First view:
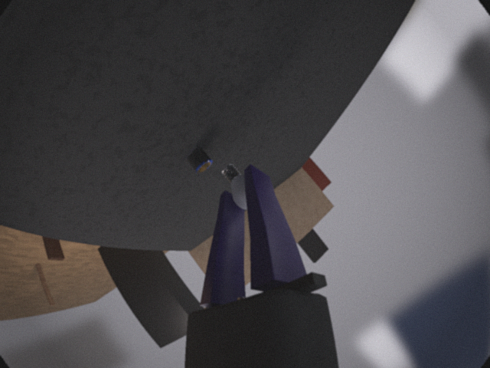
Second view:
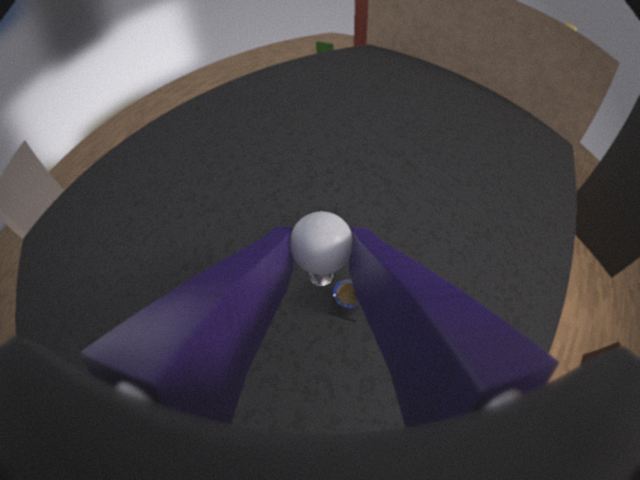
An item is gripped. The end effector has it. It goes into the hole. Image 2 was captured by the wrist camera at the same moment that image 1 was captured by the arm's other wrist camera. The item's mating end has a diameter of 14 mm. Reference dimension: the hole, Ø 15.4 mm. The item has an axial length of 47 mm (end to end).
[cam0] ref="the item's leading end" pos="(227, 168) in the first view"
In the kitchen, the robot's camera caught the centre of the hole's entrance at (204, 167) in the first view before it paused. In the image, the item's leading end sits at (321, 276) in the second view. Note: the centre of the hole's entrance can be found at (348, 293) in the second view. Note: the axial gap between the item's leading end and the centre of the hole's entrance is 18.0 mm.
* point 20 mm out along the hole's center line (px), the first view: (216, 181)
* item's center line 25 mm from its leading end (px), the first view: (243, 187)
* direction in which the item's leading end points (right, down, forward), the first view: [-0.65, -0.75, 0.12]
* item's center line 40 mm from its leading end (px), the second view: (321, 232)
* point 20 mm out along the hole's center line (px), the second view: (352, 277)
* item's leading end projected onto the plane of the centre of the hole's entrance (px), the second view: (320, 289)
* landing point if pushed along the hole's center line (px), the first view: (215, 154)

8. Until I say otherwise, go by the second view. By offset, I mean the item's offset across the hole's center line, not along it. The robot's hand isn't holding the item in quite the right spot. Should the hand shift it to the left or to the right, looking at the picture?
It should shift it to the right.

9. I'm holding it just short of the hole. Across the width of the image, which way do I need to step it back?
To the right.
